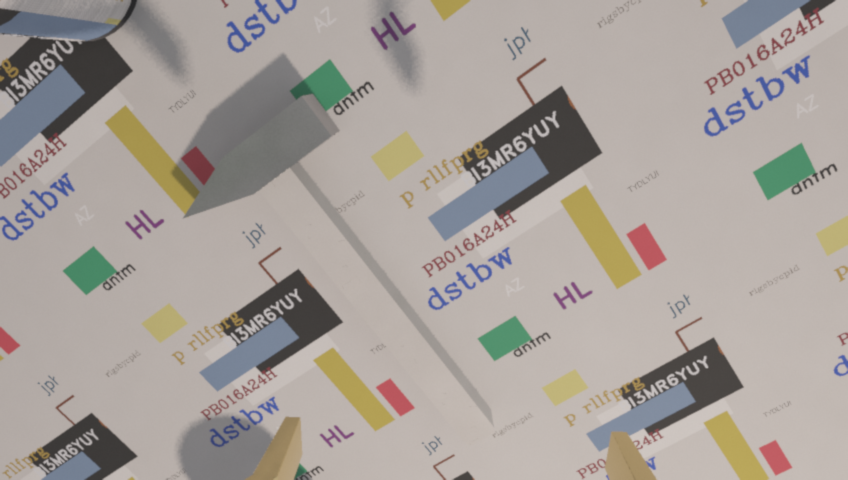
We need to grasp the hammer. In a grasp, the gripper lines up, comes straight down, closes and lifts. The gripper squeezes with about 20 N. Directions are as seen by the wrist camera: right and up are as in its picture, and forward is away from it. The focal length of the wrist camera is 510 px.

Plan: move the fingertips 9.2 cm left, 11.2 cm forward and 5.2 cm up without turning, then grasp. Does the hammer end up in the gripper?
No.
